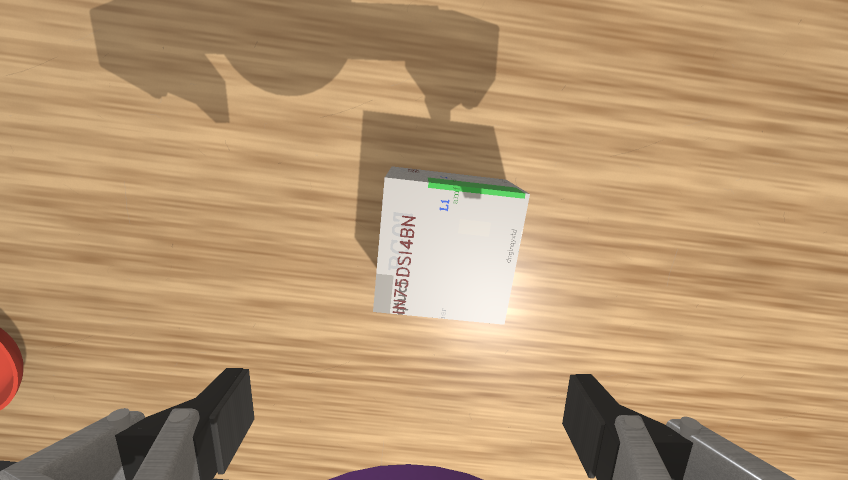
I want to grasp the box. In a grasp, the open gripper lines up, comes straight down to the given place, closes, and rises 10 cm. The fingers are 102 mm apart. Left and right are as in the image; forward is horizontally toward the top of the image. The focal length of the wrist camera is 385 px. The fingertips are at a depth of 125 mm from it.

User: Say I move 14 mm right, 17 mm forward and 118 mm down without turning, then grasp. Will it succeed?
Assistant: Yes.

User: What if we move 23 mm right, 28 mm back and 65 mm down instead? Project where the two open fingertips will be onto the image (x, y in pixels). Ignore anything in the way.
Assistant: (357, 353) and (556, 357)

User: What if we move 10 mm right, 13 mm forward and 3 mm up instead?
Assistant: (276, 363) and (607, 369)

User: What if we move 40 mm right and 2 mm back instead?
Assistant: (375, 397) and (683, 402)

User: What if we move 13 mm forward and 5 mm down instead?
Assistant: (253, 350) and (564, 355)
